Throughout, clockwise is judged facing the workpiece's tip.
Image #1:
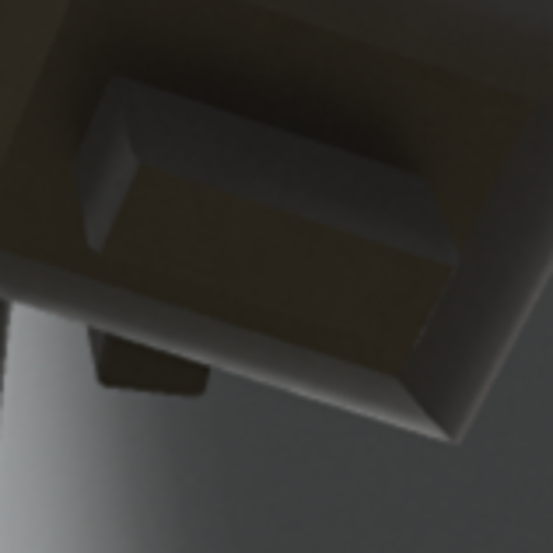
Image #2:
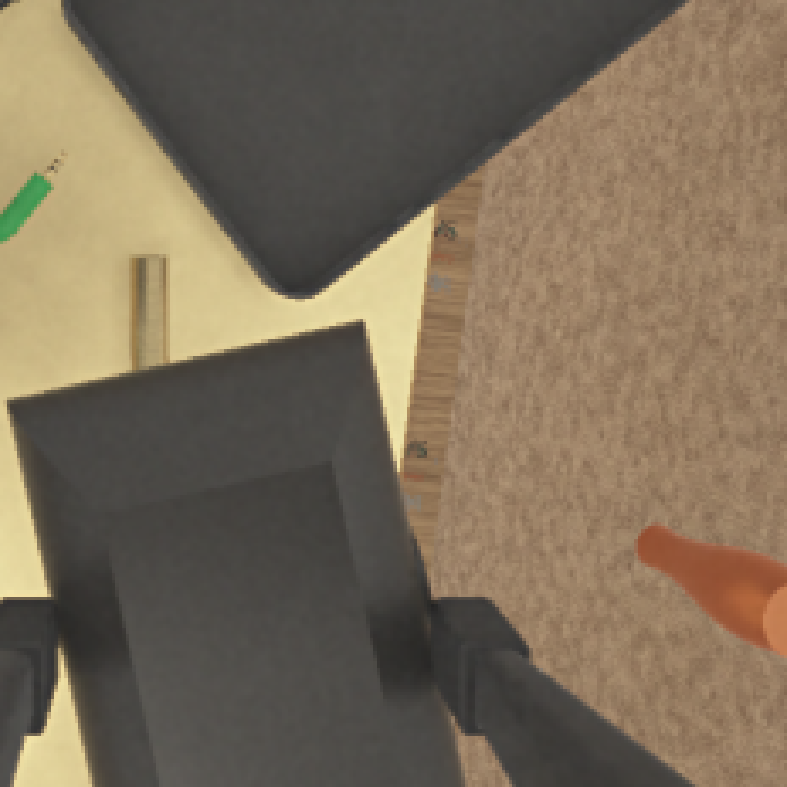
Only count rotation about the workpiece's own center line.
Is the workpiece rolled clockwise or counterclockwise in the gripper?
Clockwise
